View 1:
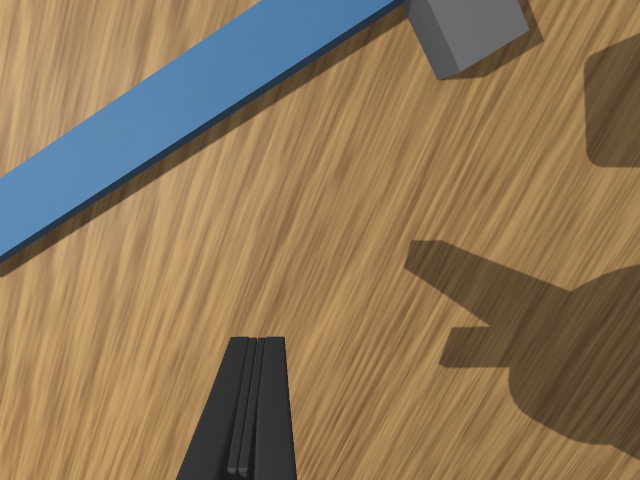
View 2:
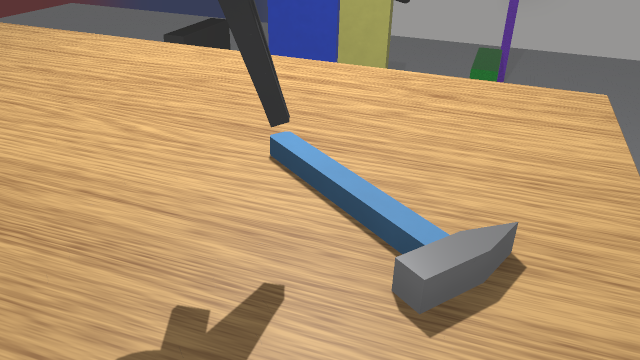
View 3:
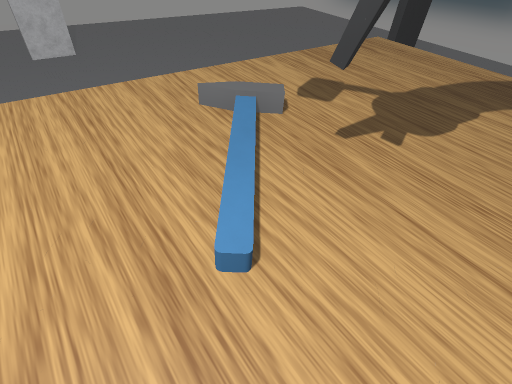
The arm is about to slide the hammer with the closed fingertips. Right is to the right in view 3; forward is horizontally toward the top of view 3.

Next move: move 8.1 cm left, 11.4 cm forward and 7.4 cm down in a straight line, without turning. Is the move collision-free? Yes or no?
No
